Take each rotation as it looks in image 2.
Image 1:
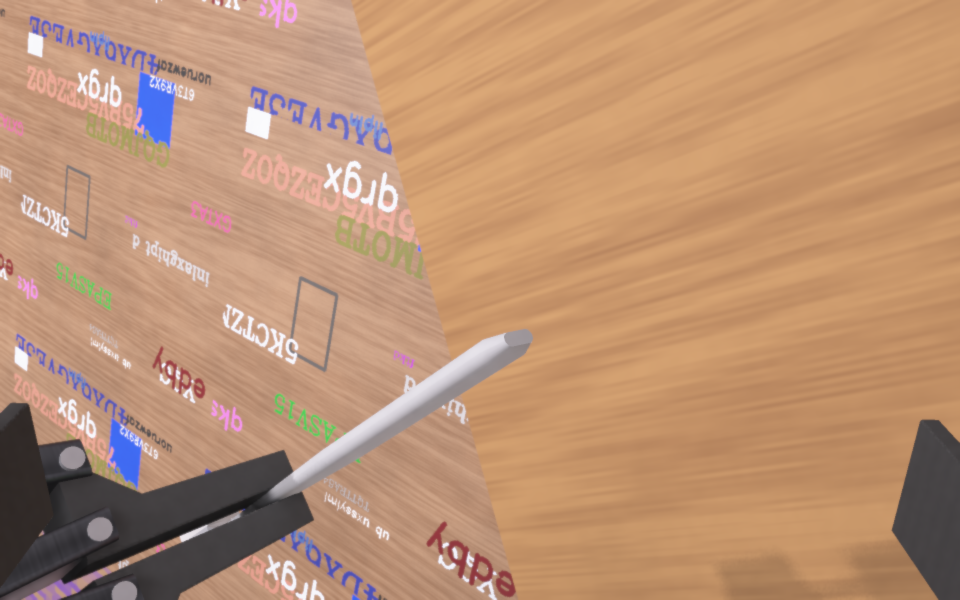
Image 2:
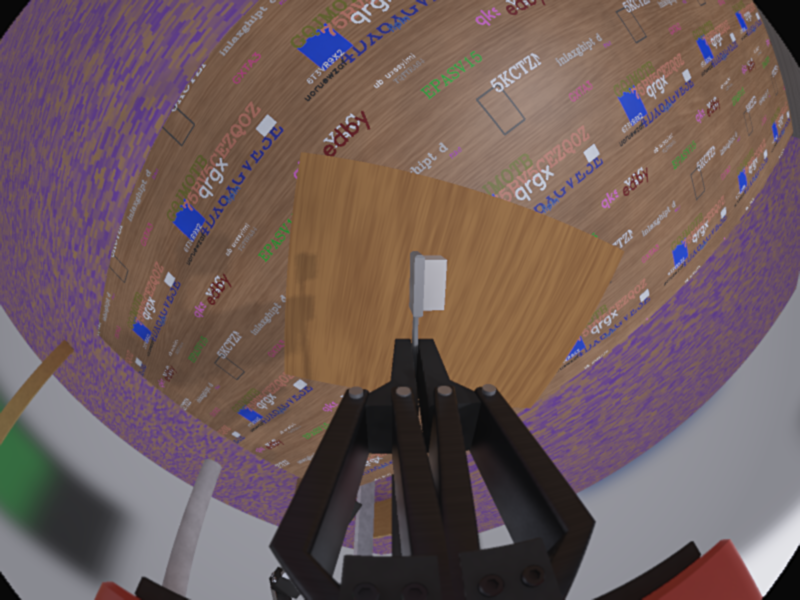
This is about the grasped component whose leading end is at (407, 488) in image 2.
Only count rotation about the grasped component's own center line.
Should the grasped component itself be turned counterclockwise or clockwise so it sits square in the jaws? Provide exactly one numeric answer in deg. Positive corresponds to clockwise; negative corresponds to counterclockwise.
6

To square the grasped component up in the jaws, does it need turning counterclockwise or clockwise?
clockwise
